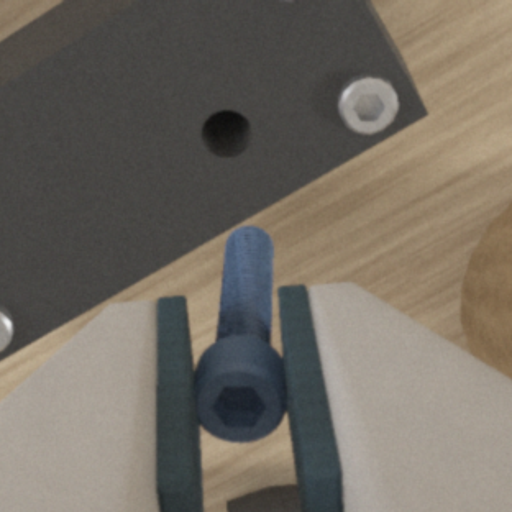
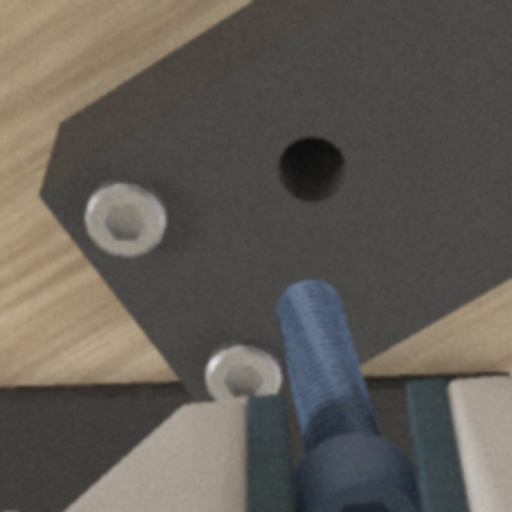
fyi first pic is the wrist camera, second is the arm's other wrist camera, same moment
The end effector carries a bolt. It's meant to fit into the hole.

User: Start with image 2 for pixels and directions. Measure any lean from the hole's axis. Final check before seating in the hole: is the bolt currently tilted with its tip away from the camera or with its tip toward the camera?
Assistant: It is tilted with its tip 2.2° toward the camera.

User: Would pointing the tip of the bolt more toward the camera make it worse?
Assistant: Yes

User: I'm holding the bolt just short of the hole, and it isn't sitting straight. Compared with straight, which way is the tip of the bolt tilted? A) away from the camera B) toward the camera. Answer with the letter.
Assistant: B

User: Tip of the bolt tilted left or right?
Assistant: Left

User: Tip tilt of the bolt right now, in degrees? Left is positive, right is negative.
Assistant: +4.8°

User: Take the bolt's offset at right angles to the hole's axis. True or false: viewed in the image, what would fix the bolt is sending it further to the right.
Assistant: True

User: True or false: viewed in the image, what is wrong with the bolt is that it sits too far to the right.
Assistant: False

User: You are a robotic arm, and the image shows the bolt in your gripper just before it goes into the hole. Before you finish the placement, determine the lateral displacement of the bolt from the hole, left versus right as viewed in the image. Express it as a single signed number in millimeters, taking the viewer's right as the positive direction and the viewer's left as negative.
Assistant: -1.0 mm
